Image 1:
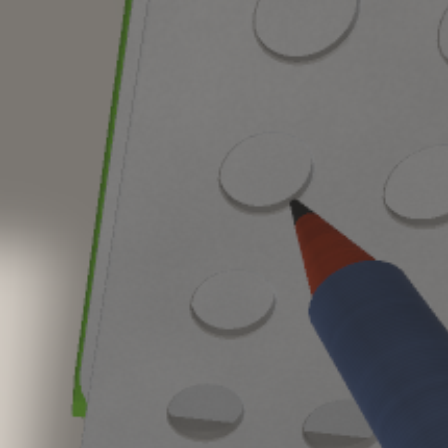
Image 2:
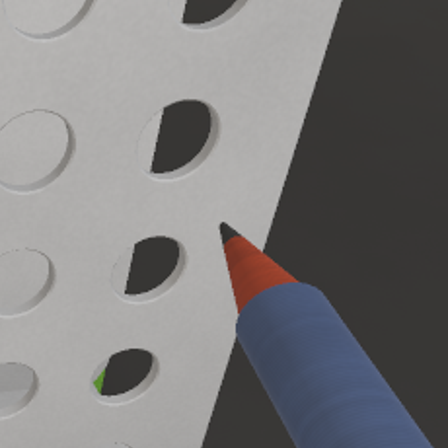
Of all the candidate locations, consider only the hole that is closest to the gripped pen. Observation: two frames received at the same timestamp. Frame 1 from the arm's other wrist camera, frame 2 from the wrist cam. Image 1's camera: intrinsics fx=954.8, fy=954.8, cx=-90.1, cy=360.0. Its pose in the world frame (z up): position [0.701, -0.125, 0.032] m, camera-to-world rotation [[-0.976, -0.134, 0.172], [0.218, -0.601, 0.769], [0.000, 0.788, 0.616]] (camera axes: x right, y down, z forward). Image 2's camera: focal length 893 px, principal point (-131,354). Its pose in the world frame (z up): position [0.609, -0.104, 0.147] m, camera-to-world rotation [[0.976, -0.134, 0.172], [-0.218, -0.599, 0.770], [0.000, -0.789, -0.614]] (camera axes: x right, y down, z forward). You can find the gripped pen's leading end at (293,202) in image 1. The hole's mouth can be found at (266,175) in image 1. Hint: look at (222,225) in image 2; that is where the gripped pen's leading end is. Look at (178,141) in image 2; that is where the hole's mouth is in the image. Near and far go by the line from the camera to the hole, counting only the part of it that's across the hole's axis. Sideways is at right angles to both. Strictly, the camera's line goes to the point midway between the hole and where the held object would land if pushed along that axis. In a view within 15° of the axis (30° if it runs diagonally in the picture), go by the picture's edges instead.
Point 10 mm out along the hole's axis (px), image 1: (275,210)
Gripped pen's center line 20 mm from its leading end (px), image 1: (354,294)
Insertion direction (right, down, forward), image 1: [0.18, -0.61, 0.78]
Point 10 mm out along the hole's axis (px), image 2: (211,172)
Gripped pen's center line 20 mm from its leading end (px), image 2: (277,312)
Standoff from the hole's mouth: 0.016 m
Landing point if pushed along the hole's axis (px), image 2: (169,170)
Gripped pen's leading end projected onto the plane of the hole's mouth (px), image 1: (277,144)
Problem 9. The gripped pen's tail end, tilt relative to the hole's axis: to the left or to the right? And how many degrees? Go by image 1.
9 degrees right
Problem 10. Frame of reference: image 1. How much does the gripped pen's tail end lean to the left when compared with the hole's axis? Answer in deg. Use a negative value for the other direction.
-9
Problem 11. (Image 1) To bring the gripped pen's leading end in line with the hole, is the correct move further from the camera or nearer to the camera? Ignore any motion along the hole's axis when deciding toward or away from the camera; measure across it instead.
Further
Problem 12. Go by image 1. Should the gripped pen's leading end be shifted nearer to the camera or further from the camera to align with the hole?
Further
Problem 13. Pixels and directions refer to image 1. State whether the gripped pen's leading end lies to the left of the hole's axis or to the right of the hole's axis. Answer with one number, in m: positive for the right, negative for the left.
0.002
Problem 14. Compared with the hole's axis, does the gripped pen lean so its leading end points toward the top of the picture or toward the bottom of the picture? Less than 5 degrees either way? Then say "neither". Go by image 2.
Up
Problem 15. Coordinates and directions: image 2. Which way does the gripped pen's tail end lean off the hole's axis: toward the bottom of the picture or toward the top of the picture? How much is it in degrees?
7 degrees down
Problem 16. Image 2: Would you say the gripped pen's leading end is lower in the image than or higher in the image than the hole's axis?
Lower
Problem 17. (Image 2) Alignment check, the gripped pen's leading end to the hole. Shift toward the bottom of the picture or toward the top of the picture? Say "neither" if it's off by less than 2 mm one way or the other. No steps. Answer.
Up
